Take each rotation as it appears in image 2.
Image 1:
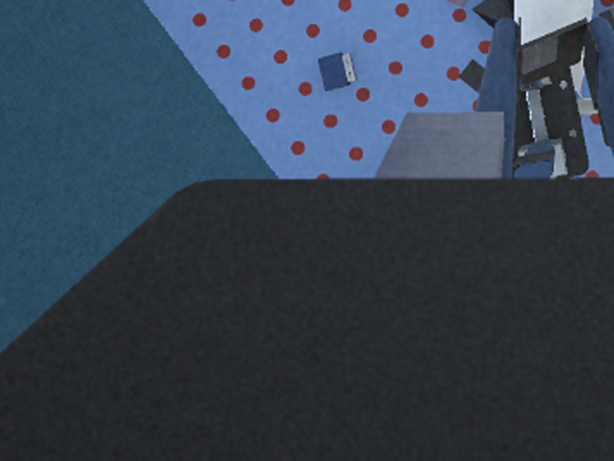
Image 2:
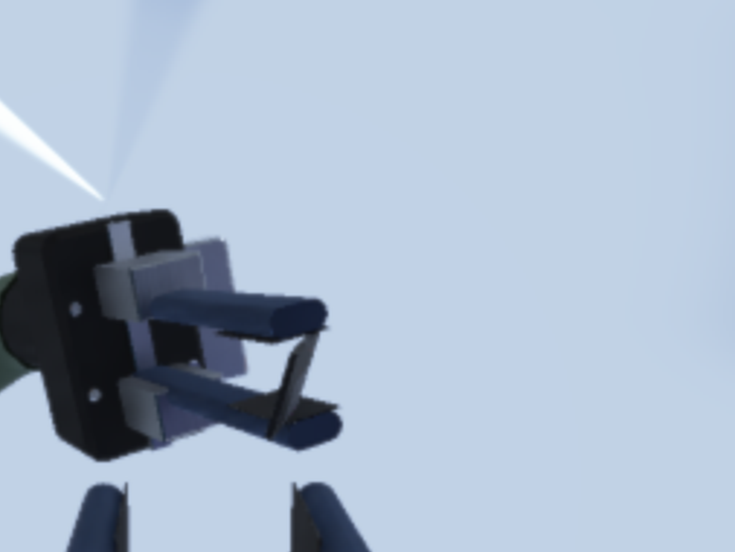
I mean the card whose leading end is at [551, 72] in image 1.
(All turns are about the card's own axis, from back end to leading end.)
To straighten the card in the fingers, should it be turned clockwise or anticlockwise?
anticlockwise
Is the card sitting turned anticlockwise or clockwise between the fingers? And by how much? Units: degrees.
24.8 degrees clockwise
